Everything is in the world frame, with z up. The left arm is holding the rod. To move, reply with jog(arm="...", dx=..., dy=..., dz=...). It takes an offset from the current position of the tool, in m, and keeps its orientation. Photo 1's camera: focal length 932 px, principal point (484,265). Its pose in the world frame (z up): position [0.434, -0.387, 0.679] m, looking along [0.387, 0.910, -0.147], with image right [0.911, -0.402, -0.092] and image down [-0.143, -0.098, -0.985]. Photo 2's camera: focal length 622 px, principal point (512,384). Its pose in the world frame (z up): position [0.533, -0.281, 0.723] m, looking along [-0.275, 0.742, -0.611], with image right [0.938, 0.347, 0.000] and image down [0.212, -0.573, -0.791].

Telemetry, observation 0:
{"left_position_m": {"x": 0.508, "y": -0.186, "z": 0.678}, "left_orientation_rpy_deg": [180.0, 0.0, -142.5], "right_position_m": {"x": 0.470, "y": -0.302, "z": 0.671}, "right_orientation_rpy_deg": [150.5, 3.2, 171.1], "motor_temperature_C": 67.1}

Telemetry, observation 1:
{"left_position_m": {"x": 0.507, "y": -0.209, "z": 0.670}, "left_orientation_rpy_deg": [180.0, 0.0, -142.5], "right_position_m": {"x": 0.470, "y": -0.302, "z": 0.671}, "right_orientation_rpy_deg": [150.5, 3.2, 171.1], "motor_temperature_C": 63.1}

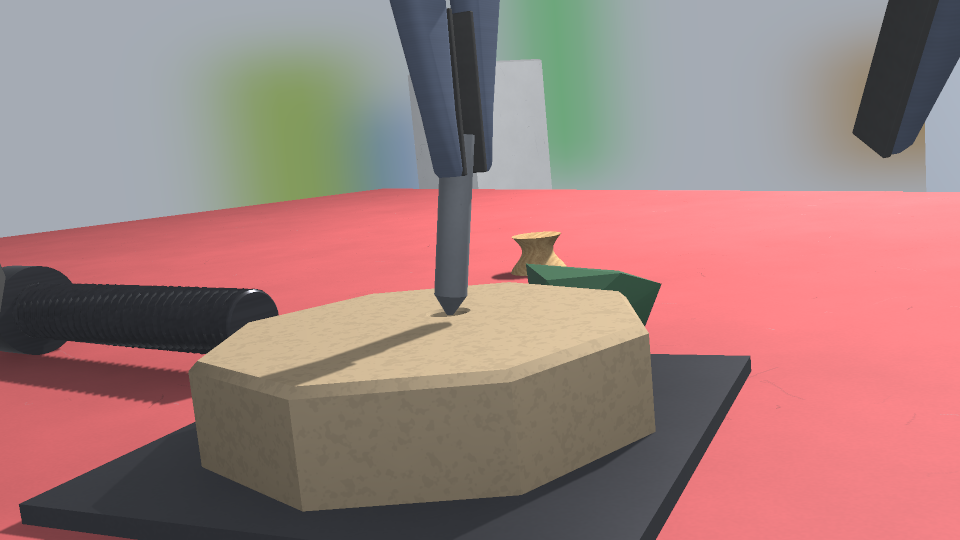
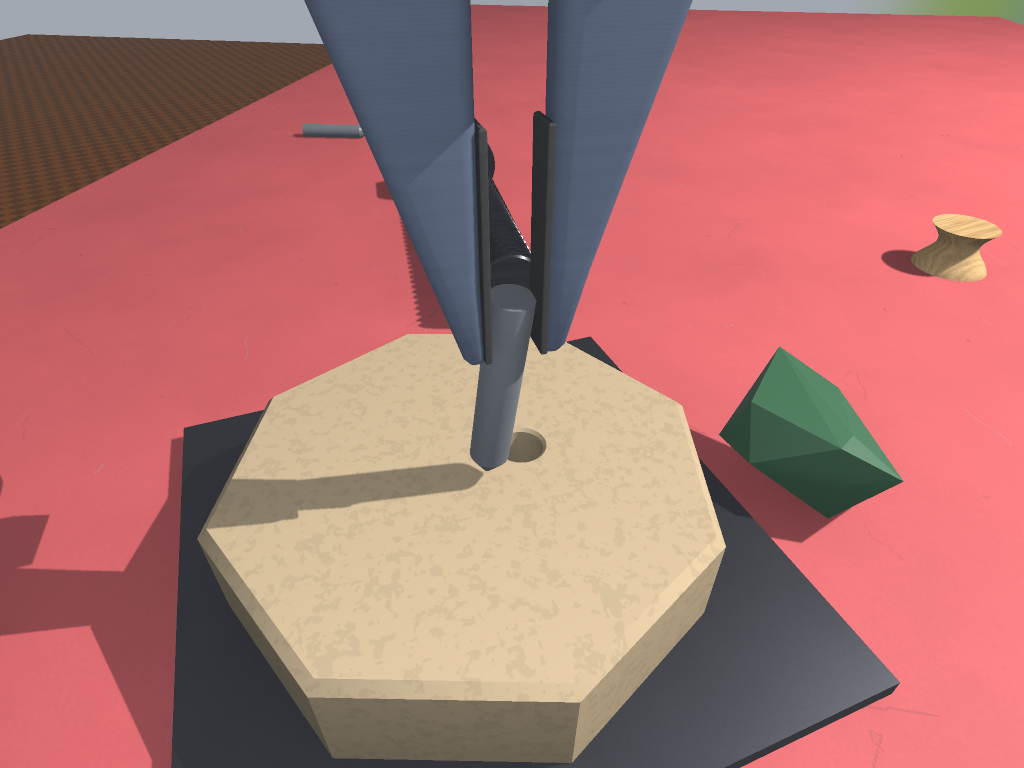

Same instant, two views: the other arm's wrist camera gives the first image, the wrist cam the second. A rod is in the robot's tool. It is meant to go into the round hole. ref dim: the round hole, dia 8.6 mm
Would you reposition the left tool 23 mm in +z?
jog(arm="left", dx=0.000, dy=0.000, dz=0.023)
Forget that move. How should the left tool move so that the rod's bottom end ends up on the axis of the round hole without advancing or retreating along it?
jog(arm="left", dx=0.003, dy=0.009, dz=0.000)
